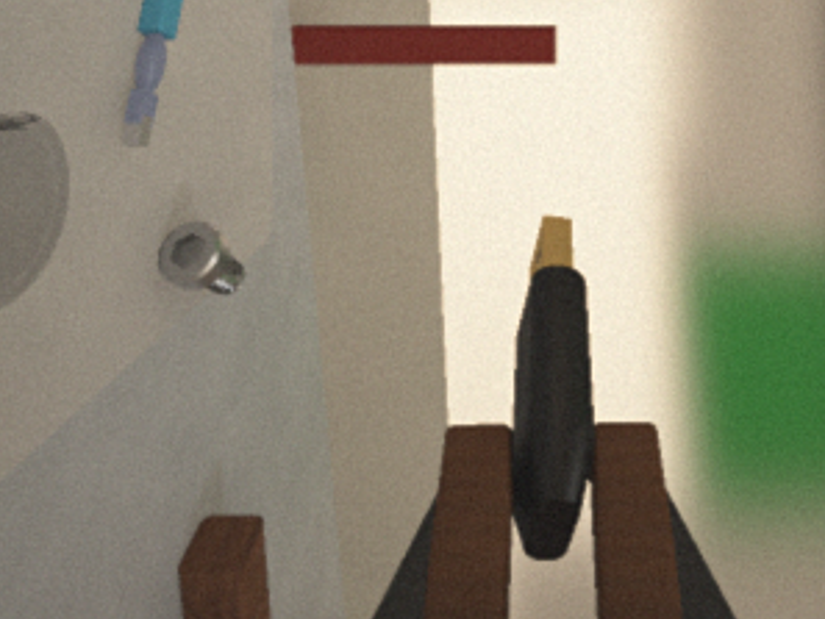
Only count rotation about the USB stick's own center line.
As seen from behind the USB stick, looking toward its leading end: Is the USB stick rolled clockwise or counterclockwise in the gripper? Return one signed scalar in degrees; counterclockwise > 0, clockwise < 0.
-11

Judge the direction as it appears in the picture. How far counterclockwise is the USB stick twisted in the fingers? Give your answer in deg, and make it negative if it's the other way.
-11

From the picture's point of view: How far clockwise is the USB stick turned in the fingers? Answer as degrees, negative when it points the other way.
11
